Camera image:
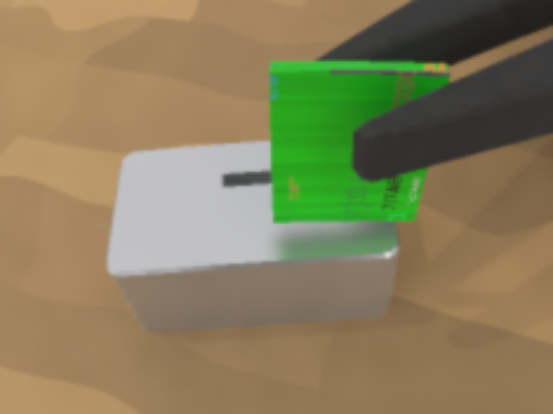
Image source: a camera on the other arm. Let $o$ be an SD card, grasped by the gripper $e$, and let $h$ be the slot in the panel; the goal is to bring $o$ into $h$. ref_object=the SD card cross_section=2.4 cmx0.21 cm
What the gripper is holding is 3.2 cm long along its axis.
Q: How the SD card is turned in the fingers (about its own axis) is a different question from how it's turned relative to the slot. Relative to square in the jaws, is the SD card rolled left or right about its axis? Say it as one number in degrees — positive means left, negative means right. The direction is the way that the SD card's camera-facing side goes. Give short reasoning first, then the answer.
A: Across its lower end, its midline runs from (272, 219) to (413, 216)
Square in the fingers, that would run from (282, 247) to (399, 190)
So it's rolled about 30° left
=> +30
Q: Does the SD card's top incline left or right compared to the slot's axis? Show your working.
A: Lower end at (343, 217)
30 mm back along its center line: (359, 77)
If it were straight, that would be at (348, 83)
The difference has a component of 11.3 px right
At about 7.55 px/mm, that's 11.3 / 7.55 = 1.5 mm
Its top leans asin(1.5 / 30) = 3° that way, so its lower end points left
=> right
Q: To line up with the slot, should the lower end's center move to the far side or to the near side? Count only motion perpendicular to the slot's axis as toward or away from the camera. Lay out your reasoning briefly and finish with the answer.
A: Lower end at (343, 217), slot at (290, 175)
Gap along the axis ≈ 2.5 mm
Pushed straight in, it lands at (343, 226)
Its miss has a component of 51.9 px to the near side
Scale that way ≈ 4.43 px/mm
Offset = 51.9 / 4.43 = 11.7 mm
=> far side
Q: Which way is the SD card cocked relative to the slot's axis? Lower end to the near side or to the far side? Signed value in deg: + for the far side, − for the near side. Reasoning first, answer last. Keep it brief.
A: If it were straight, the SD card would be seen about 36° from end-on
It's seen about 39° from end-on
Its top leans 39 - 36 = 3° to the far side, so its lower end points to the near side
=> -3
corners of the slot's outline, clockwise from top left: (222, 173), (357, 165), (359, 178), (222, 187)
